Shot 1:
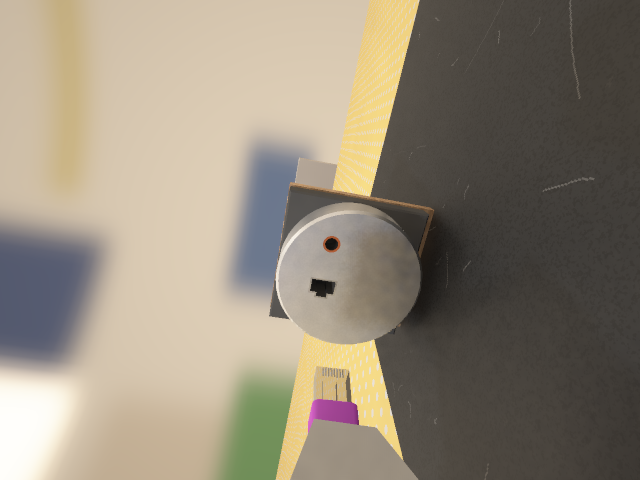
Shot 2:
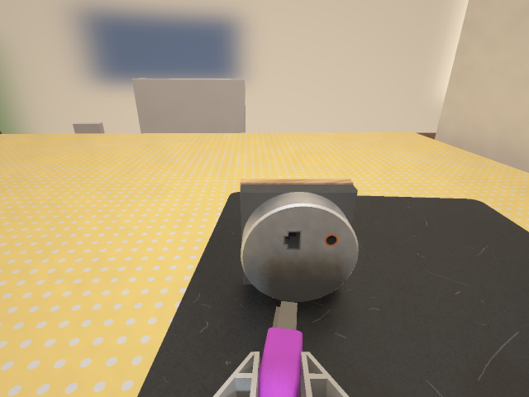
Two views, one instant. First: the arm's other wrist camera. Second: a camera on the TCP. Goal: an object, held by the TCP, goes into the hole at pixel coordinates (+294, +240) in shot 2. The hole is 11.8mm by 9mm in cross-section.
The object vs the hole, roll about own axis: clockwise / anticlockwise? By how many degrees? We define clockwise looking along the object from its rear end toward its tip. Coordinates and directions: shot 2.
anticlockwise, 2°
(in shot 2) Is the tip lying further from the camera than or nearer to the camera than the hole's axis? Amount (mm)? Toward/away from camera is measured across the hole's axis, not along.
further, 1 mm
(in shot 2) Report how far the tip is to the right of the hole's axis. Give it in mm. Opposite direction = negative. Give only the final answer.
-8
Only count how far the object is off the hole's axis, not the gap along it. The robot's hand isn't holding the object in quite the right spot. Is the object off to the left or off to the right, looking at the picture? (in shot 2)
It's off to the left.
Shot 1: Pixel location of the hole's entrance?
(322, 286)
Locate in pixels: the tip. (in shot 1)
(331, 373)
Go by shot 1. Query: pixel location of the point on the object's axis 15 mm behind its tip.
(332, 412)
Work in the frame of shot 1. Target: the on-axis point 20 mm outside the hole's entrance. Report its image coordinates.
(324, 306)
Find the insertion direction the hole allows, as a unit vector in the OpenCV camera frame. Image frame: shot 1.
[-0.03, -0.31, 0.95]
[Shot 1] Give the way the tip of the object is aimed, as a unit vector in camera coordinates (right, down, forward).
[0.01, -0.49, 0.87]
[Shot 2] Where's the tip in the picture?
(289, 311)
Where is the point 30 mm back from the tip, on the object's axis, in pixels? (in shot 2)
(280, 379)
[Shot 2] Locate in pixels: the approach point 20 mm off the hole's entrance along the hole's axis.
(298, 260)
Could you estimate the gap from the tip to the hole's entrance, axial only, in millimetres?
53 mm
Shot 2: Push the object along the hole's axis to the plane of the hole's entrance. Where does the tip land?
(280, 244)
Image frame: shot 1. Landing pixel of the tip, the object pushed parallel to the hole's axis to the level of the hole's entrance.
(325, 301)
